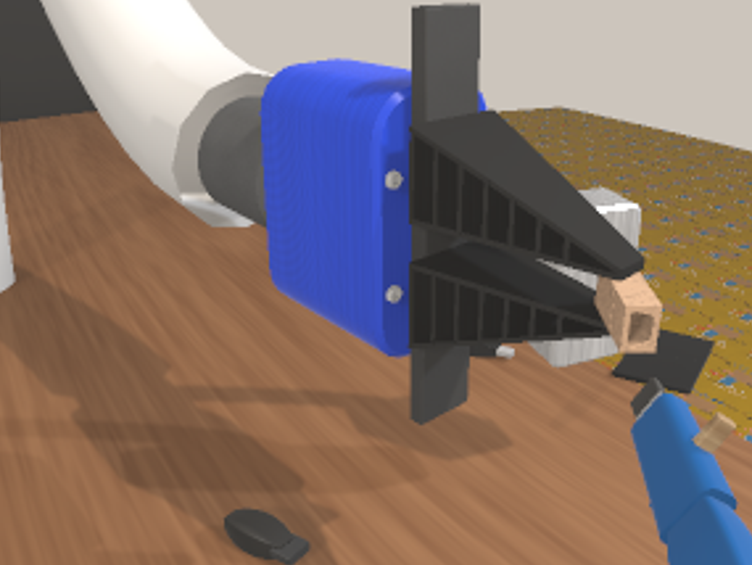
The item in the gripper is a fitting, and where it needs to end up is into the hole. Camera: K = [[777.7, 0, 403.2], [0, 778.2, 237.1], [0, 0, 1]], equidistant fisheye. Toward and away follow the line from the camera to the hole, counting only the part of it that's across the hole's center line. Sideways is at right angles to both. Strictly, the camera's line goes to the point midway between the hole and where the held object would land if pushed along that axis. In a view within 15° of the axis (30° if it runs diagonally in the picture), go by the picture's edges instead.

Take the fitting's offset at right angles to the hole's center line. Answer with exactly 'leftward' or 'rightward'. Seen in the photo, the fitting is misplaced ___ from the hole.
leftward
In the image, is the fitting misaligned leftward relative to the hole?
Yes
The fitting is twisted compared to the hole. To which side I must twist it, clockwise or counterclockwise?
Counterclockwise
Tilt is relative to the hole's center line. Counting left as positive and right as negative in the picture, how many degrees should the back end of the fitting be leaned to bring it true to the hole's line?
-3°
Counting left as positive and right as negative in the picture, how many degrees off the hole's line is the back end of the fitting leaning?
3°
